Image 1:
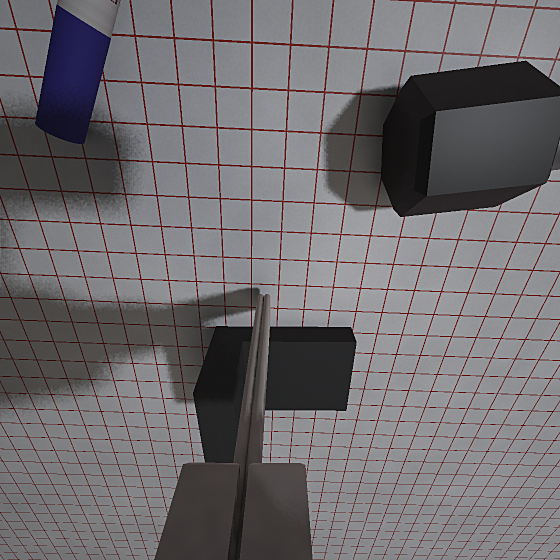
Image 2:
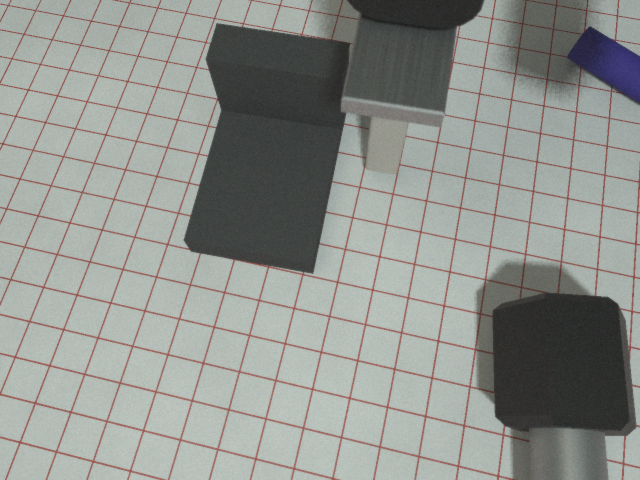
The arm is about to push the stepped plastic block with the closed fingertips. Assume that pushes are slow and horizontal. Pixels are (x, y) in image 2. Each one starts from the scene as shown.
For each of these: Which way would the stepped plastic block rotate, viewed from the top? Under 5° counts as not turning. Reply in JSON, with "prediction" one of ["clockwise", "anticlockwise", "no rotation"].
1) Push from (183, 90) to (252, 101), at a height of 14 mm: {"prediction": "clockwise"}
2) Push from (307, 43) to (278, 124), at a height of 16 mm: {"prediction": "no rotation"}
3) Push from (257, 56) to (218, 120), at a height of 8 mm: {"prediction": "anticlockwise"}
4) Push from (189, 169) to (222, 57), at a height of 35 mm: {"prediction": "clockwise"}
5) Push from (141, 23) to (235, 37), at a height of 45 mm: {"prediction": "clockwise"}
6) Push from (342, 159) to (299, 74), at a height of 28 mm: {"prediction": "anticlockwise"}
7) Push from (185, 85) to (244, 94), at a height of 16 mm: {"prediction": "clockwise"}
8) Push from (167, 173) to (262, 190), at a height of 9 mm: {"prediction": "anticlockwise"}
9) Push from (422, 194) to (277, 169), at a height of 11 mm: {"prediction": "clockwise"}
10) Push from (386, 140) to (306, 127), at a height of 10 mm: {"prediction": "anticlockwise"}
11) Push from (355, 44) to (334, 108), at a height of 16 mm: {"prediction": "clockwise"}
